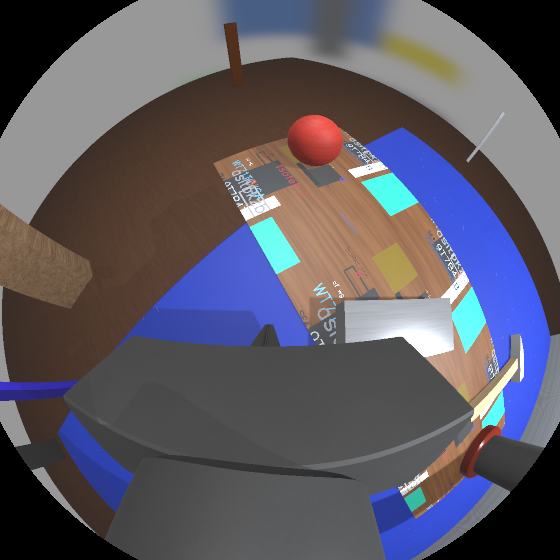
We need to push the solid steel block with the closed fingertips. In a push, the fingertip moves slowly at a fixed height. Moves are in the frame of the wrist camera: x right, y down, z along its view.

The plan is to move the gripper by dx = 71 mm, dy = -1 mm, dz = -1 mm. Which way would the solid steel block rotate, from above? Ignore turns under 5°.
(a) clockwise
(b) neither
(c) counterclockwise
b

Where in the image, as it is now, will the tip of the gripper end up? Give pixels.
(355, 324)

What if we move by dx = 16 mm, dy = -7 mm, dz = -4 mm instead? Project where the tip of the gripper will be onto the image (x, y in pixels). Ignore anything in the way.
(289, 320)
